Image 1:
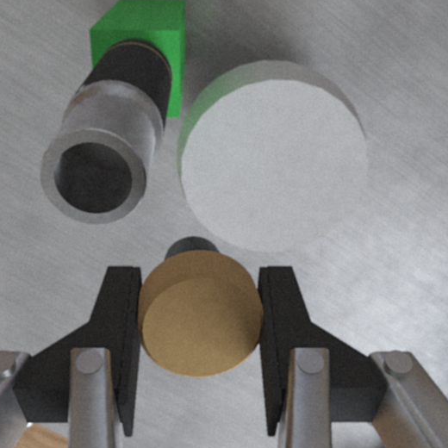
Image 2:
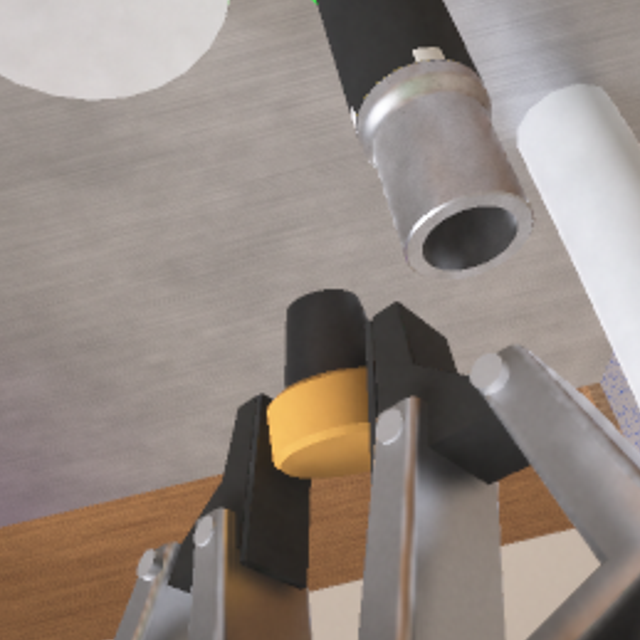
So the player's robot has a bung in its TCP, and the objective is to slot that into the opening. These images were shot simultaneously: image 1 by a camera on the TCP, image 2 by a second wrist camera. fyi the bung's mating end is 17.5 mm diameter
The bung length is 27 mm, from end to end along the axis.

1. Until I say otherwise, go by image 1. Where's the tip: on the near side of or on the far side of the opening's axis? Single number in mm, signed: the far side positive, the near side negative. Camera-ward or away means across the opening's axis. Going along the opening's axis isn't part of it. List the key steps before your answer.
Image 1: tip at [192, 261], opening at [93, 179]
Image 2: tip at [323, 308], opening at [469, 240]
Let g be the gap along the axis, d the offset away from image 1's camera, and s the offset to the right in image 1
s ≈ 26.2 mm
In image 1 it looks 9.1 mm out along the axis: 0.44 g + 0.87 d - 0.2 s = 9.1
In image 2 it looks 1.9 mm out along the axis: 0.81 g - 0.57 d + 0.1 s = 1.9
Solving: g = 7.9 mm, d = 12.5 mm
Answer: 12.5

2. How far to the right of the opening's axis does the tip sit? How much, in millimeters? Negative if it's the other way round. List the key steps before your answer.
Tip at [192, 261], opening at [93, 179]
Gap along the axis ≈ 7.8 mm
Pushed straight in, it lands at [193, 244]
Its miss has a component of 110.3 px right
Scale that way ≈ 4.2 px/mm
Offset = 110.3 / 4.2 = 26.3 mm
Answer: 26.3

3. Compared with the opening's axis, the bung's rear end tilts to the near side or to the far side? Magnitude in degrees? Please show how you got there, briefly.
Tip at [192, 261]
20 mm back along its center line: [199, 309]
If it were straight, that would be at [191, 314]
The difference has a component of 6.5 px to the near side
At about 4.03 px/mm, that's 6.5 / 4.03 = 1.6 mm
Its rear end leans asin(1.6 / 20) = 5° that way, so its tip points to the far side
Answer: 5° to the near side

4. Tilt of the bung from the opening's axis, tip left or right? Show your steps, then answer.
Tip at [192, 261]
20 mm back along its center line: [199, 309]
If it were straight, that would be at [191, 314]
The difference has a component of 6.2 px right
At about 4.91 px/mm, that's 6.2 / 4.91 = 1.3 mm
Its rear end leans asin(1.3 / 20) = 4° that way, so its tip points left
Answer: Left
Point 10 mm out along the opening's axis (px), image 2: [486, 283]
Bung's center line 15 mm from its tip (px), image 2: [338, 386]
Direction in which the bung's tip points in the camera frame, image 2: [-0.18, -0.85, 0.49]
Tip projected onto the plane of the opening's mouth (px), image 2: [315, 274]
